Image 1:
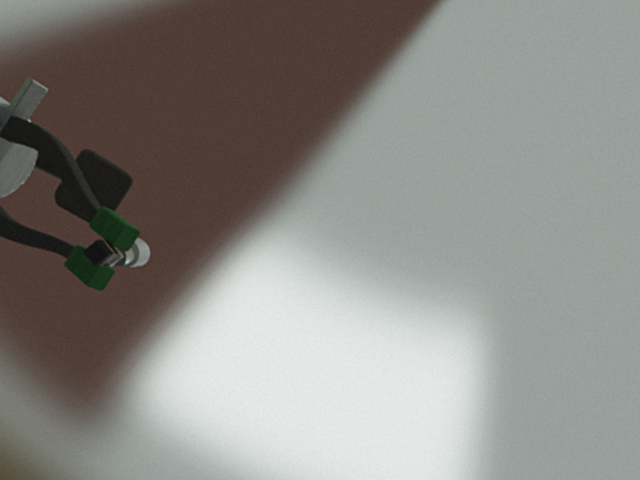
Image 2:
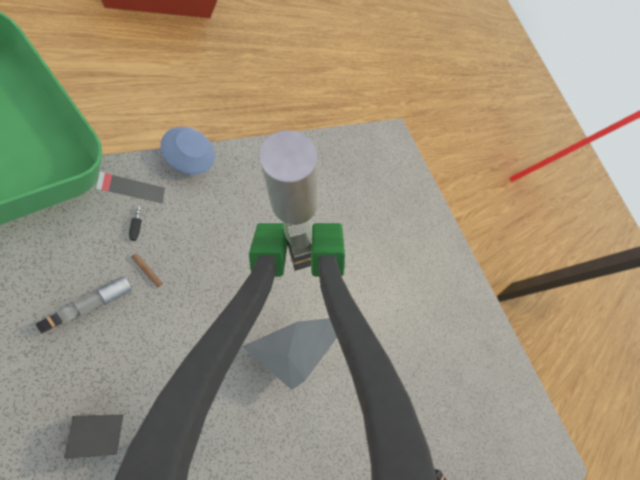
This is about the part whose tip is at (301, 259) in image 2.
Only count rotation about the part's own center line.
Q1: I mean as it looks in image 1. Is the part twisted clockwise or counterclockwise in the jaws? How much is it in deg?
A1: clockwise, 17.8°
